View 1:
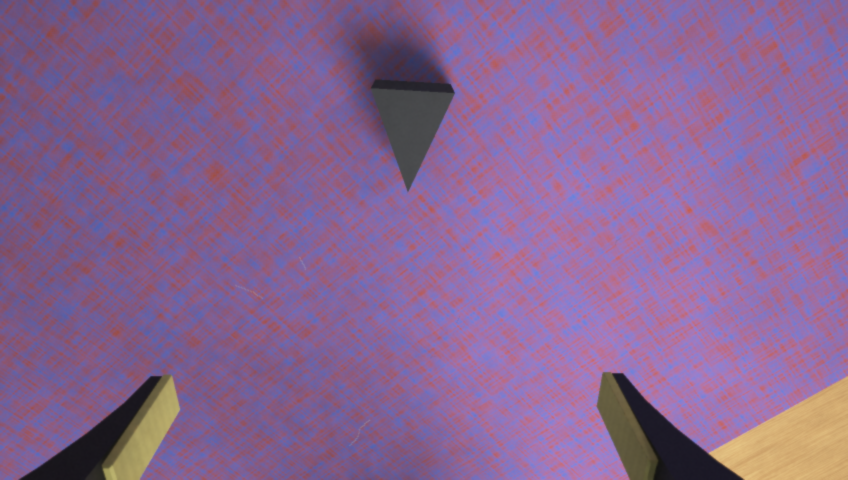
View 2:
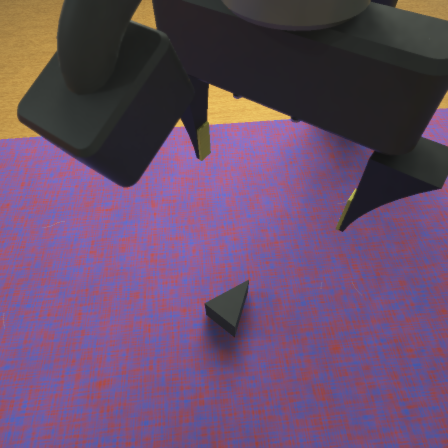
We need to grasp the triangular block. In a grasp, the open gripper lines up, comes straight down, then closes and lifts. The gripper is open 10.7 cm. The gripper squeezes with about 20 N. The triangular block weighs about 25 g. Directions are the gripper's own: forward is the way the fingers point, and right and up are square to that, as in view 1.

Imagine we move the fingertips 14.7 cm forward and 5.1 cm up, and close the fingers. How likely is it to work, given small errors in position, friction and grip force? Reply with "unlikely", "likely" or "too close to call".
likely

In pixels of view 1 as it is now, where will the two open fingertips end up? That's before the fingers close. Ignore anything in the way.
[287, 93] and [515, 93]

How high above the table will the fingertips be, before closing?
1.7 cm

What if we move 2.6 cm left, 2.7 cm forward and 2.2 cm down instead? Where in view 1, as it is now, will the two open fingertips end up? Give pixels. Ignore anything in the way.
[141, 388] and [479, 386]

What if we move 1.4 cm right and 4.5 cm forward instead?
[276, 299] and [597, 298]

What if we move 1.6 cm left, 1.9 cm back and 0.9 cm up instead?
[56, 419] and [561, 415]

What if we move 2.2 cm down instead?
[191, 457] and [586, 454]

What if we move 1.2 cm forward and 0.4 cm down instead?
[198, 373] and [582, 371]

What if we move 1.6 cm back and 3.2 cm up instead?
[114, 317] and [645, 314]

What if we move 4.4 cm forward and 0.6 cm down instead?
[235, 315] and [554, 314]

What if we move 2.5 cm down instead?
[194, 466] and [585, 462]
